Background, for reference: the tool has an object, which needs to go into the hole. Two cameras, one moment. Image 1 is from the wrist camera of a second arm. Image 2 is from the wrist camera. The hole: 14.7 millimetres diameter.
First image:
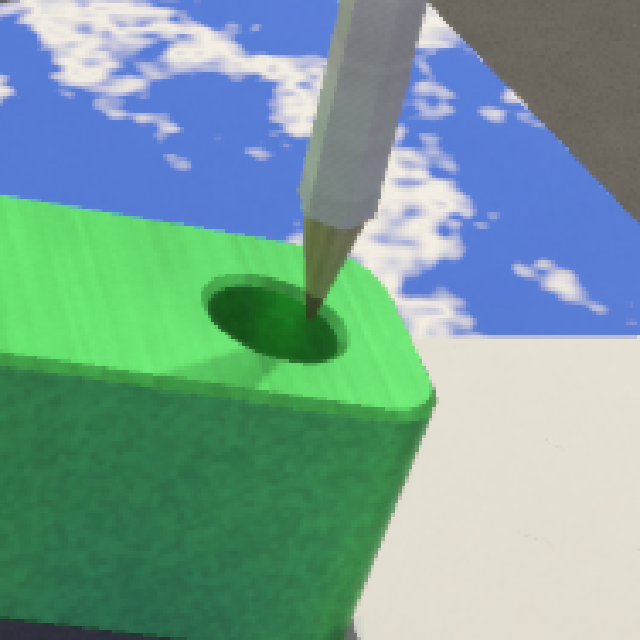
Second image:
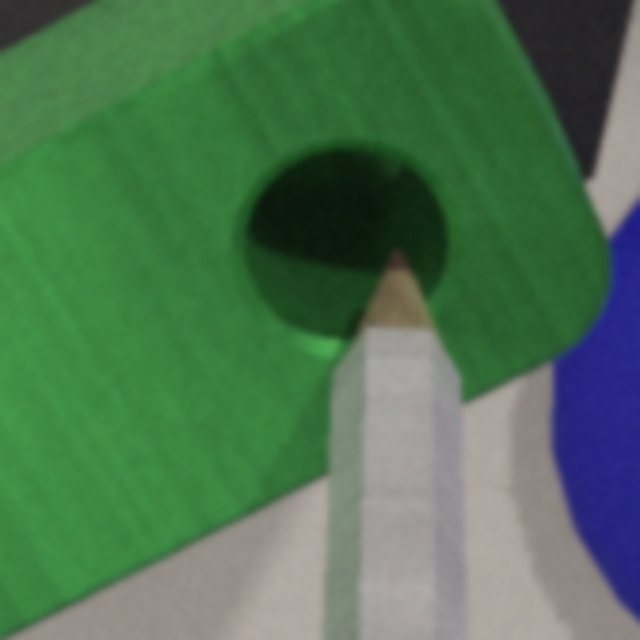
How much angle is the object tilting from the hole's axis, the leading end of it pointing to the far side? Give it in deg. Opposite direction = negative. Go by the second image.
-10
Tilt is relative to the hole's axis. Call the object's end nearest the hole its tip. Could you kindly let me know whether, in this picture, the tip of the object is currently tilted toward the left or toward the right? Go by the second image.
The tip is tilted toward the right.
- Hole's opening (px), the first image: (275, 317)
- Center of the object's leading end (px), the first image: (310, 317)
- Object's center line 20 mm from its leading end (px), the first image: (345, 166)
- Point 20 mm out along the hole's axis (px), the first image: (333, 156)
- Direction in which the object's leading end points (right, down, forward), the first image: [-0.15, 0.85, 0.50]
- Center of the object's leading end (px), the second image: (398, 257)
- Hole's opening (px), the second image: (347, 250)
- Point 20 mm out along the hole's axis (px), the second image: (367, 357)
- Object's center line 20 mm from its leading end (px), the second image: (396, 417)
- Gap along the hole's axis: 0.2 cm
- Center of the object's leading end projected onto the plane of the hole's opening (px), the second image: (396, 249)
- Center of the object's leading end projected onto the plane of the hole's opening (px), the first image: (305, 330)
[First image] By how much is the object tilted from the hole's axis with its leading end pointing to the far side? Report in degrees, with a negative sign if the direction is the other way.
10
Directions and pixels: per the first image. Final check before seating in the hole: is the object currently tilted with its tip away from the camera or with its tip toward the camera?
It is tilted with its tip 10° away from the camera.
